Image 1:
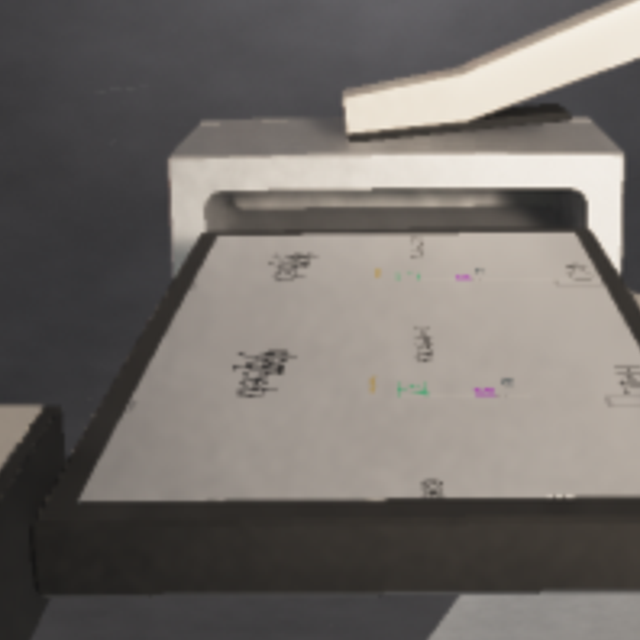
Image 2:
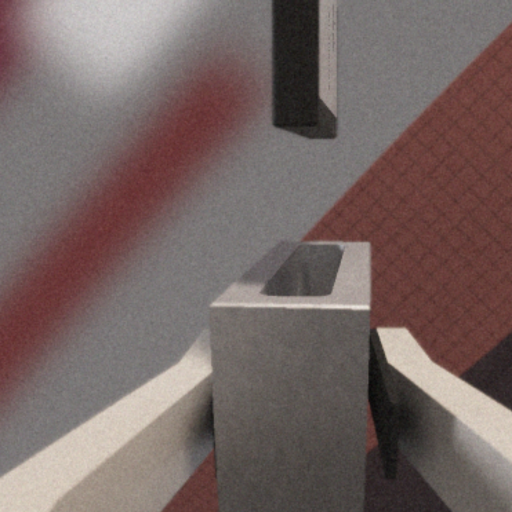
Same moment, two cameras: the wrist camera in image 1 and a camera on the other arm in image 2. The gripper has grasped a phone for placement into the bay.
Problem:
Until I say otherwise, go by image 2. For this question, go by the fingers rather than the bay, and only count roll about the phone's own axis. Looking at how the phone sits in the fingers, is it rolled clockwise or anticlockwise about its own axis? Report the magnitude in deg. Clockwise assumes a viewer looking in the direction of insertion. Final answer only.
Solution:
0.0 deg
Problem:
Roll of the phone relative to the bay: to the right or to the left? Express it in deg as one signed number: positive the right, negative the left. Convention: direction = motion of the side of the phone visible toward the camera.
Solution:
0.0
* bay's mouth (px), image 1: [396, 220]
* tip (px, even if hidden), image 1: [396, 250]
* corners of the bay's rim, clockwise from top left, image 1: [203, 191], [588, 187], [587, 251], [205, 255]
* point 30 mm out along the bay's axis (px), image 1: [396, 254]
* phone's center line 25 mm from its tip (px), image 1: [396, 284]
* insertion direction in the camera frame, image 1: [0.00, -0.37, 0.93]
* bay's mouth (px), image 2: [311, 264]
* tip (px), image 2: [311, 134]
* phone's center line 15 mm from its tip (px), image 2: [311, 60]
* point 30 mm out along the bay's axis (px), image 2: [311, 116]
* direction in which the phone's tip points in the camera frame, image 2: [0.00, 0.95, 0.30]
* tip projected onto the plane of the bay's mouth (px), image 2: [311, 264]
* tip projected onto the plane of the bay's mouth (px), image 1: [396, 220]
